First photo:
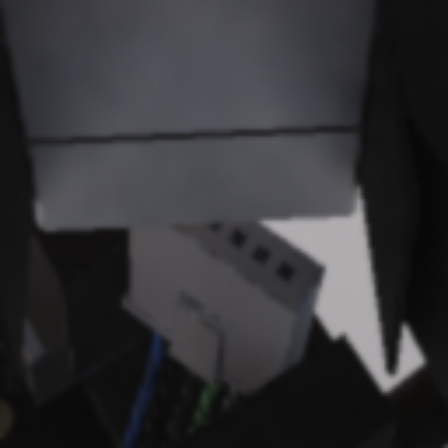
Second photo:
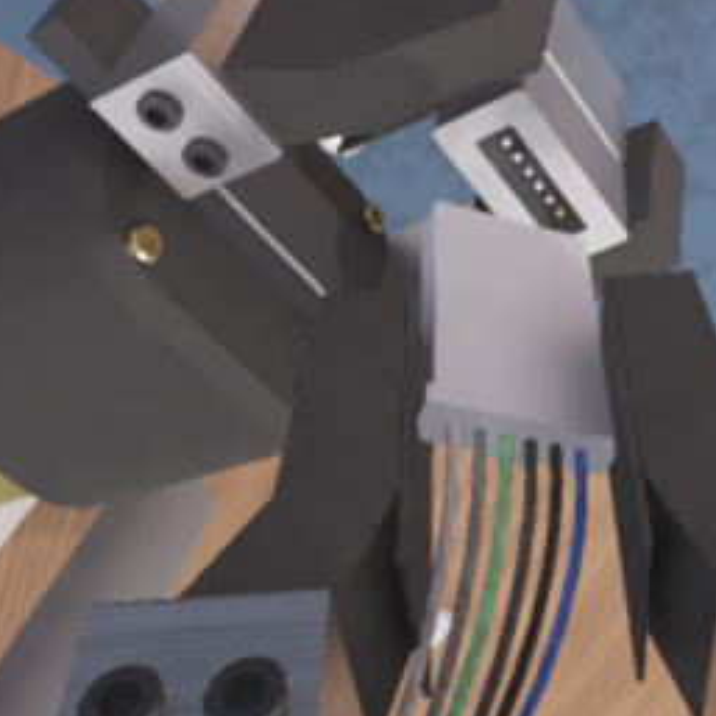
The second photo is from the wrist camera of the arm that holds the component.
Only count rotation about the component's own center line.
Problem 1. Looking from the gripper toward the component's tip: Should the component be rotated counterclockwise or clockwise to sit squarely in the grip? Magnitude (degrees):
23.2 deg counterclockwise

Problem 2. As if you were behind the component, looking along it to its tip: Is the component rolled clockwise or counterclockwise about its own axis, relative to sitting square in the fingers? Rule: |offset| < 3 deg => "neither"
clockwise

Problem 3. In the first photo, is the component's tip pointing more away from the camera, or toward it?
toward

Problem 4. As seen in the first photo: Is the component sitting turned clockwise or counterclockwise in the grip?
counterclockwise

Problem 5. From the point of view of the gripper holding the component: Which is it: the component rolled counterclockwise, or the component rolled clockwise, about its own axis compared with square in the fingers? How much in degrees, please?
23.2 deg clockwise
